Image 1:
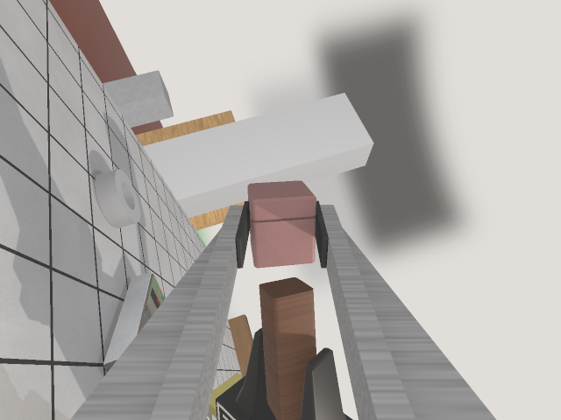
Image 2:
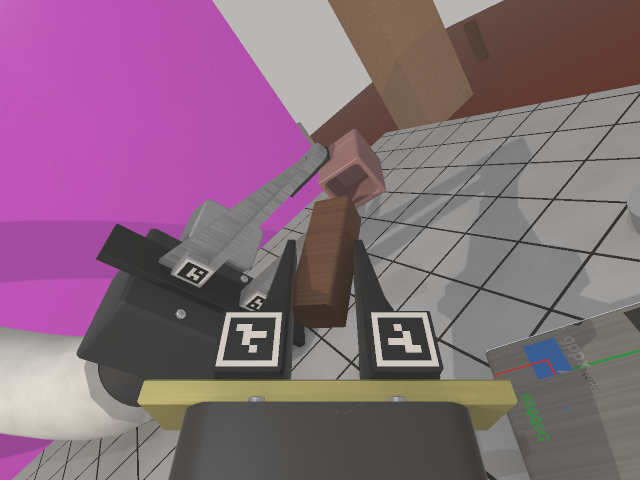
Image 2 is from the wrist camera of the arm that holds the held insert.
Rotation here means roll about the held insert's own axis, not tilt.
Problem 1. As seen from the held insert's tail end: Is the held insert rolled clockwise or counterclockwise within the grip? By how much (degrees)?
Counterclockwise, 25 degrees
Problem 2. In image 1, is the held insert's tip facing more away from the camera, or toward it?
Toward
